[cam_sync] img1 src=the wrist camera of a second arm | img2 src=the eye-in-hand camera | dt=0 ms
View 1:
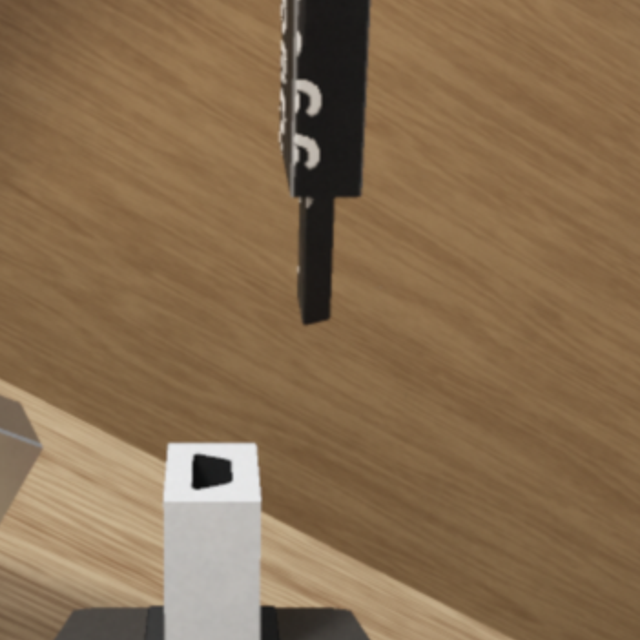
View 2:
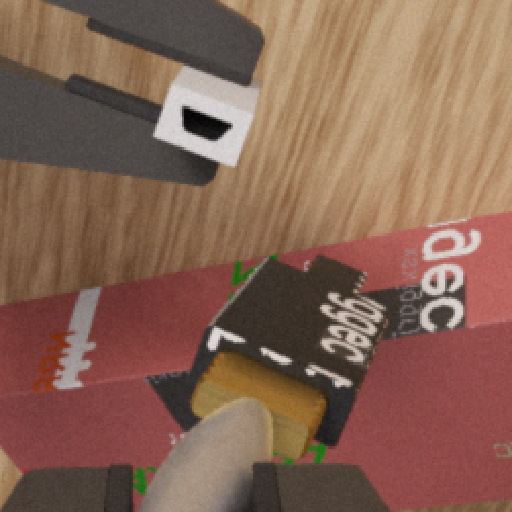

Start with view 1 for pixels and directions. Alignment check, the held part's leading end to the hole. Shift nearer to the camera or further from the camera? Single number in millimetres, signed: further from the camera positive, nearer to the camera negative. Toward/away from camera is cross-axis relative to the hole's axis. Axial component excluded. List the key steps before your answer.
View 1: tip at (314,310), hole at (212,471)
View 2: tip at (339,273), hole at (203,125)
Let g be the gap along the axis, d the offset away from view 1's camera, and s the offset to the right in view 1
s ≈ 9.9 mm
In view 1 it looks 17.1 mm out along the axis: 0.91 g + 0.41 d - 0.02 s = 17.1
In view 2 it looks 25.4 mm across the axis (right is positive): 1.0 d - 0.02 s = 25.4
Solving: g = 7.5 mm, d = 25.6 mm
Answer: -25.6

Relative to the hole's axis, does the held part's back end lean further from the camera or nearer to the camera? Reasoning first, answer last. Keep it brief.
If it were straight, the held part would be seen about 74° from end-on
It's seen about 63° from end-on
Its back end leans 74 - 63 = 11° nearer to the camera, so its tip points further from the camera
Answer: Nearer
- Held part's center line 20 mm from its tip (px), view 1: (319,136)
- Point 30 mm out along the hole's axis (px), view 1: (212,140)
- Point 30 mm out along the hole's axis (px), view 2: (181,180)
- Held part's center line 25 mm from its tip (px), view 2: (307,326)
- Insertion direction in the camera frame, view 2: [0.09, -0.16, 0.98]
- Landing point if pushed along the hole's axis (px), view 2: (339,256)
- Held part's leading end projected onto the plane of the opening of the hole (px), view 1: (312,376)

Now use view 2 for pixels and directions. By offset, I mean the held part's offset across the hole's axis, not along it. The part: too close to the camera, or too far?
Too far

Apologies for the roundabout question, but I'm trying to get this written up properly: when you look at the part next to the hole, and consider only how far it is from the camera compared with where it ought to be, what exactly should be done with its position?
Move it closer to the camera
